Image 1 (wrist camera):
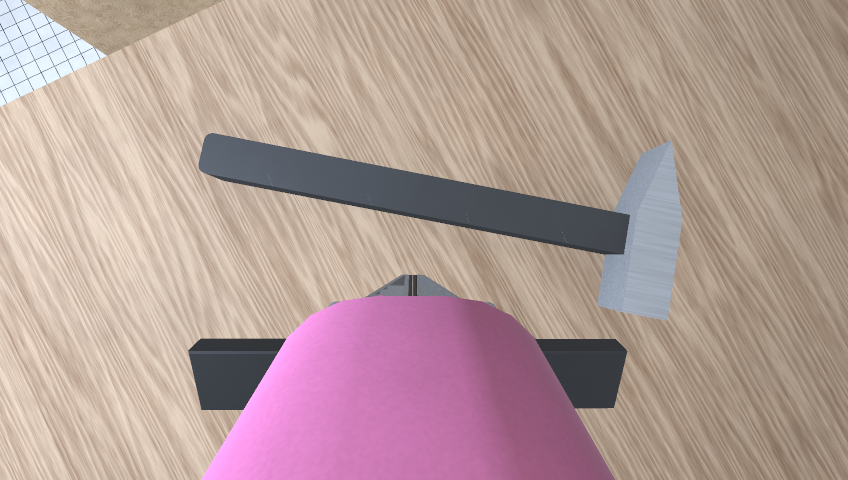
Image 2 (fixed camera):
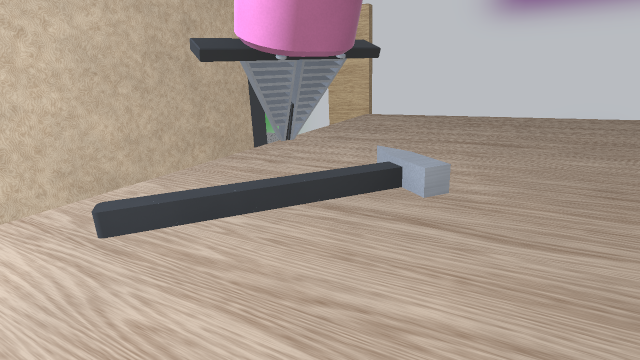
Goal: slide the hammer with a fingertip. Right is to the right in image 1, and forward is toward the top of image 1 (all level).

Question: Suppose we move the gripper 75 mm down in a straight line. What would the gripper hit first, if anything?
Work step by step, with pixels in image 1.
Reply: Path of the gripper's tip: (412, 282) to (412, 274)
Height above the table: 58 mm to -16 mm
After 58 mm, a finger hits the table at (415, 281).
Answer: The table
